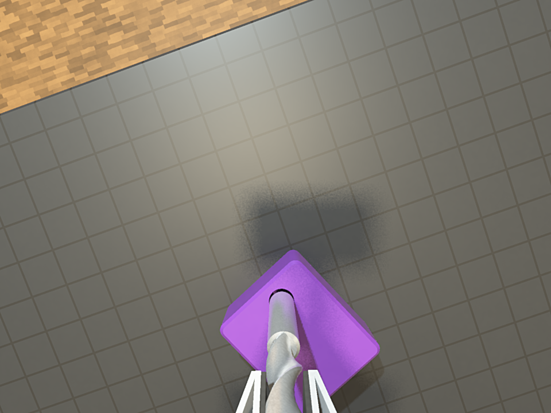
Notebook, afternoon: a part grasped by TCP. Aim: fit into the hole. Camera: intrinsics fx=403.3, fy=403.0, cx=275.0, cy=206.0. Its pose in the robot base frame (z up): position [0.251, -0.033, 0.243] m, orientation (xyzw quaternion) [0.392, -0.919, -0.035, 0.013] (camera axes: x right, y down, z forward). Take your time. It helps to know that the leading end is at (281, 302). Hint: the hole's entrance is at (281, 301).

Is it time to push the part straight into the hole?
Yes. It's lined up and straight, so slide it straight in.
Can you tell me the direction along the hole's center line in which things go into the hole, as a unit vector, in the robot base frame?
[0.00, 0.00, -1.00]
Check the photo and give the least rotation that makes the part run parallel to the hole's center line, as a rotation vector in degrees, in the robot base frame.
[0, 0, 0]
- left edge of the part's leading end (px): (272, 303)
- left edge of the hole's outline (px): (268, 301)
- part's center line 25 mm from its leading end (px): (282, 319)
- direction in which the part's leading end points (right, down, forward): [0.00, -0.07, 1.00]
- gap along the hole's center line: 3.2 mm
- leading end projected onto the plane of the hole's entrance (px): (281, 301)
